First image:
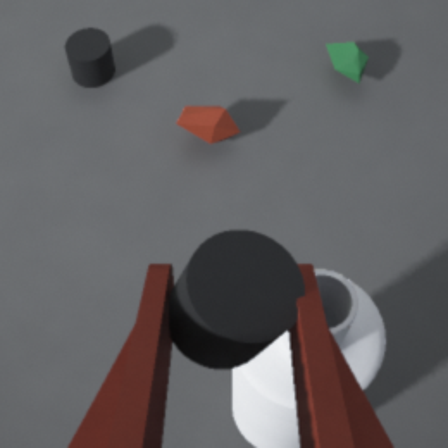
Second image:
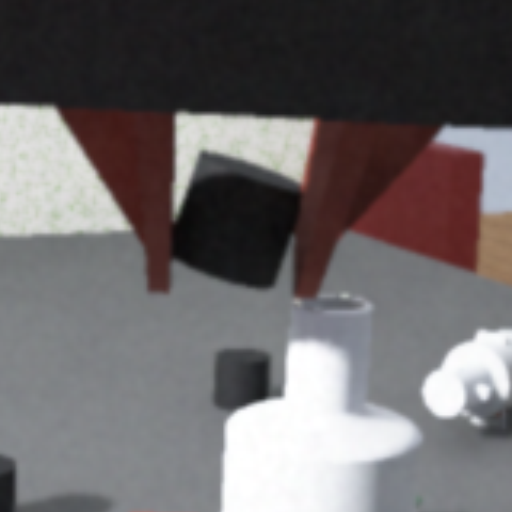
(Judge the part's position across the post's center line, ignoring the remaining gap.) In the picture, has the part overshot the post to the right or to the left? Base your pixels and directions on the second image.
It has overshot to the left.

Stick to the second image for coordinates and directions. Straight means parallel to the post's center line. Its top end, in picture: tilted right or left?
right

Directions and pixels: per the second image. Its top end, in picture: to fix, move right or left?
left

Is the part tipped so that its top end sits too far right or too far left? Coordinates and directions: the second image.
right

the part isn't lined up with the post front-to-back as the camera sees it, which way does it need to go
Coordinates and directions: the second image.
back, away from the camera

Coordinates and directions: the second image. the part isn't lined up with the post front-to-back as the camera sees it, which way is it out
forward, toward the camera

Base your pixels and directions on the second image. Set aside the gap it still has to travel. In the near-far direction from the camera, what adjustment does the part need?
Move it farther from the camera.
